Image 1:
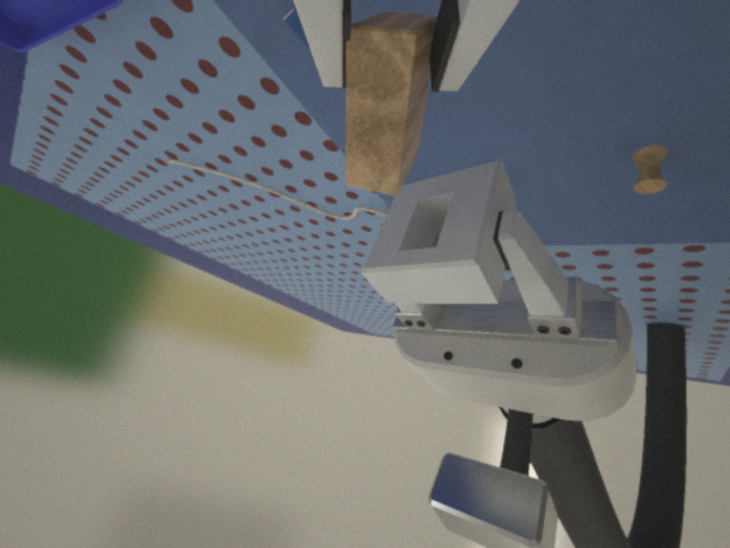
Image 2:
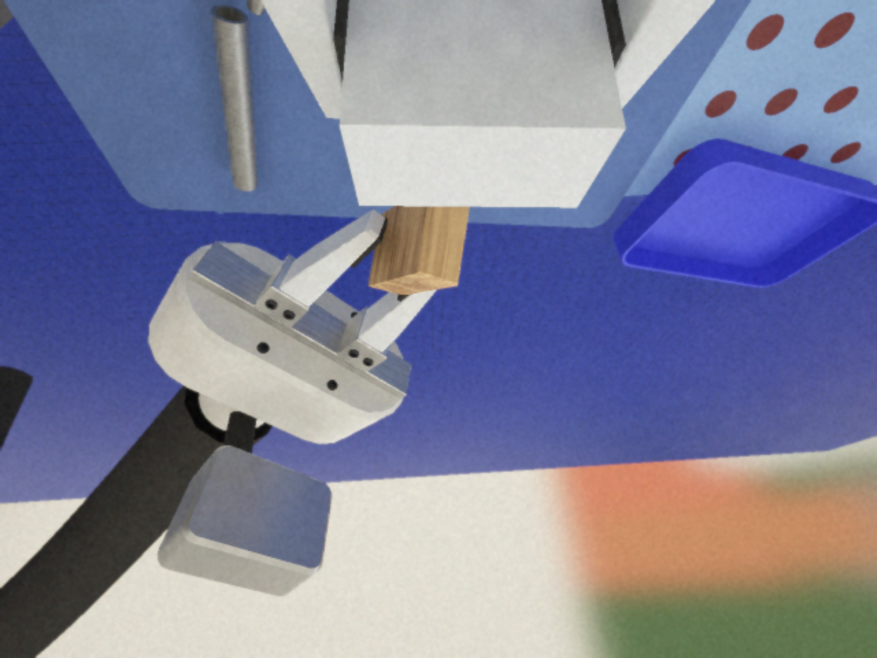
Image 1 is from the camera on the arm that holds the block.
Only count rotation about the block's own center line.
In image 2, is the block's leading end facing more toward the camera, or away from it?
toward
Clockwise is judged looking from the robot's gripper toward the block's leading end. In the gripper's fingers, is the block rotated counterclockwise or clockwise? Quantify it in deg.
clockwise, 20°
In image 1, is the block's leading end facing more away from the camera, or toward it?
away
